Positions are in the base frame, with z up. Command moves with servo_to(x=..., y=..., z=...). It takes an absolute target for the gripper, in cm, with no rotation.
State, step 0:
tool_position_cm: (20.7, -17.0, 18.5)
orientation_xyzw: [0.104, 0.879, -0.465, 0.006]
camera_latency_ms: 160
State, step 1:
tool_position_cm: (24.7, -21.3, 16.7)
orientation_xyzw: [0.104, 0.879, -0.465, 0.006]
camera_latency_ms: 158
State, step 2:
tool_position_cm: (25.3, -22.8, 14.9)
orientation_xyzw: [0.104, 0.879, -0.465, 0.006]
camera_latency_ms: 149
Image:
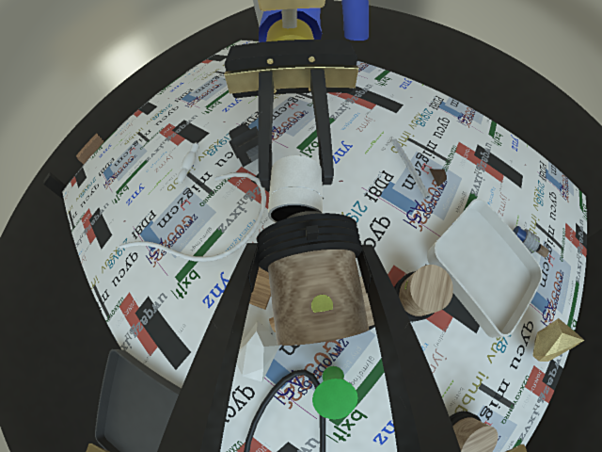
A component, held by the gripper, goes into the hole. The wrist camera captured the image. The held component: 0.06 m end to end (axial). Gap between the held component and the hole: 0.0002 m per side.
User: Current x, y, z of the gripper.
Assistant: (25.3, -22.8, 14.9)
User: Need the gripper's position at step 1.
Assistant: (24.7, -21.3, 16.7)
